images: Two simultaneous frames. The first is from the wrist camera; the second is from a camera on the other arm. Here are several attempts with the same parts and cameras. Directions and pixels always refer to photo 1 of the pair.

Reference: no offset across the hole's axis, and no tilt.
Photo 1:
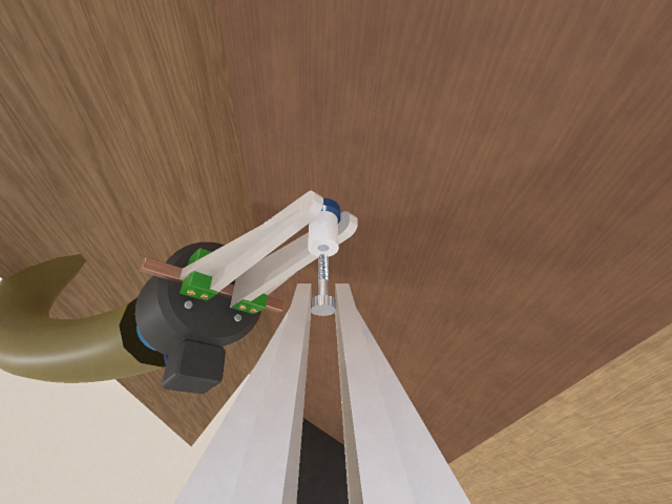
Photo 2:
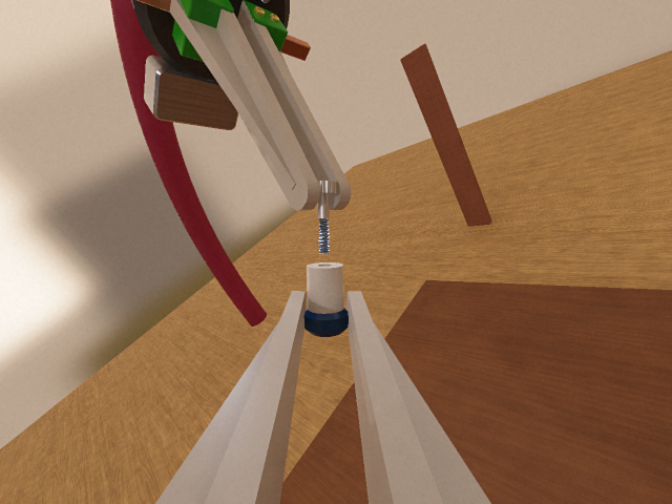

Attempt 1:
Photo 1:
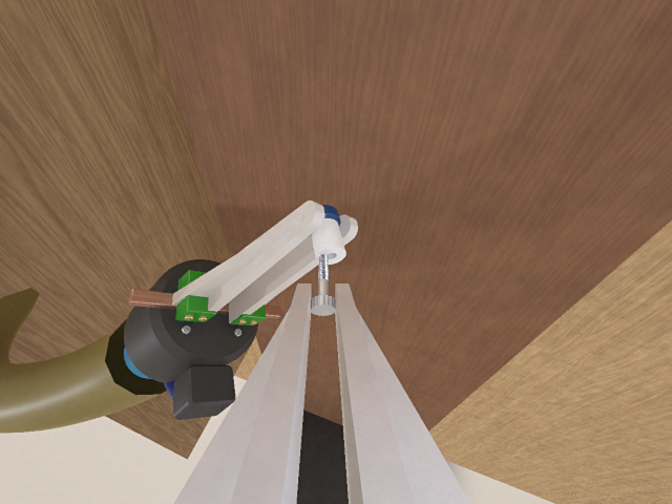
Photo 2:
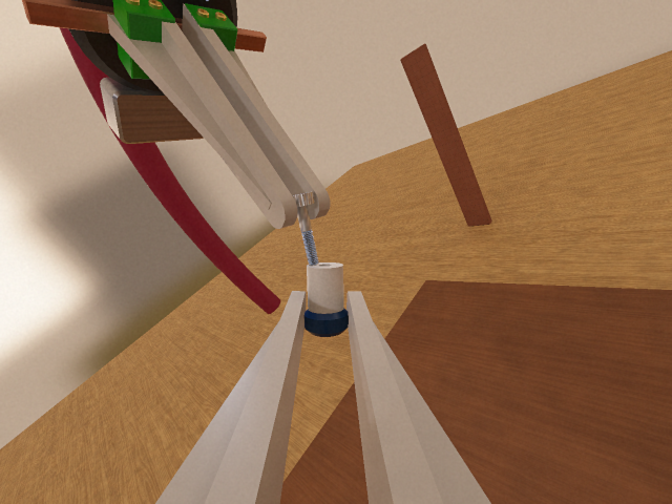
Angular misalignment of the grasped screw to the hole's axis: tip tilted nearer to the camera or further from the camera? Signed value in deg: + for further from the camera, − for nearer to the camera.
4.1
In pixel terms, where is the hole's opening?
[331, 256]
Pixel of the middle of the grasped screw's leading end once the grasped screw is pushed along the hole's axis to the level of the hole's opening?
[323, 255]
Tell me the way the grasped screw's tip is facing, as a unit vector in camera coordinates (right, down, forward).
[-0.01, -0.80, 0.60]
